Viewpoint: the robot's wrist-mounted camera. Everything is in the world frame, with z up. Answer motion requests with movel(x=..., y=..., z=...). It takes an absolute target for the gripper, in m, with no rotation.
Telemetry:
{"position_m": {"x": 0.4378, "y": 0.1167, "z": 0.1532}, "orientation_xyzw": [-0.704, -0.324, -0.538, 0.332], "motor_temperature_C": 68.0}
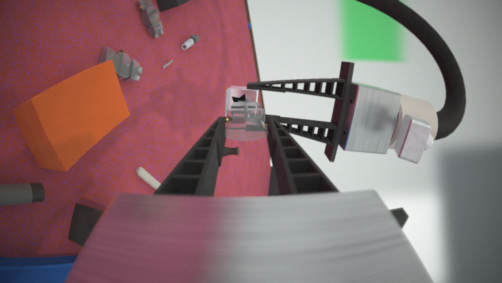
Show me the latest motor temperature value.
68.0 C

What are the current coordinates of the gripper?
{"x": 0.4378, "y": 0.1167, "z": 0.1532}

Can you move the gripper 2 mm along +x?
movel(x=0.4398, y=0.1167, z=0.1532)
